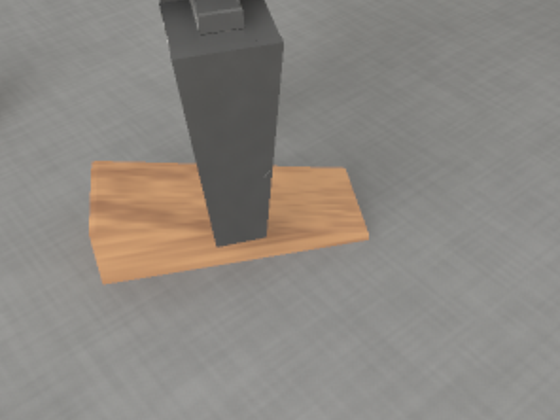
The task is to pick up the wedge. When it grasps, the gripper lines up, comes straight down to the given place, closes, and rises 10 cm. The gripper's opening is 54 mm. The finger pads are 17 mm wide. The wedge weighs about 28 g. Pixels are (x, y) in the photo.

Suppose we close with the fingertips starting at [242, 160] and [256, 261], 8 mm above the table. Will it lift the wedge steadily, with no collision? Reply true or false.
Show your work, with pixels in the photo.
Way in: clear.
The fingers overlap it by 6 mm from their tips.
Width at the pads: 37 mm
Once gripped, the pads press on it head-on.
Weight: about 28 g
Center of mass: [197, 213], 18 mm horizontally from the middle of where it's gripped
The pads can hold that.
Answer: true
